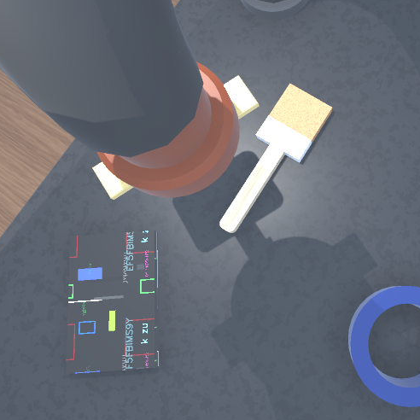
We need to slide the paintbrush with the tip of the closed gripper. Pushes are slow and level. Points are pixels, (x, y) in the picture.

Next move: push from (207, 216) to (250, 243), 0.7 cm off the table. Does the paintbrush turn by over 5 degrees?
Yes
